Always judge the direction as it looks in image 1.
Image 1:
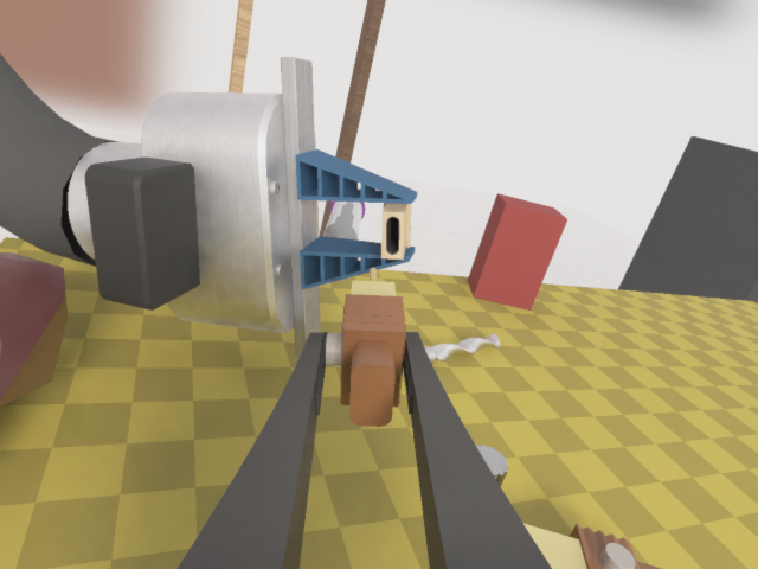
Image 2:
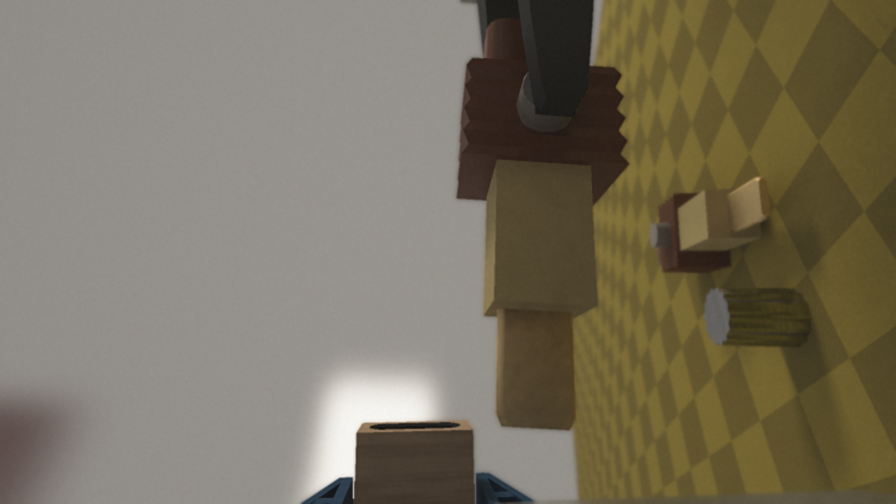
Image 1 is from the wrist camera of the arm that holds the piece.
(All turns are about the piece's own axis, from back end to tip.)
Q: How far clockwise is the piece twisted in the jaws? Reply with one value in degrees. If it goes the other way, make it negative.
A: 2
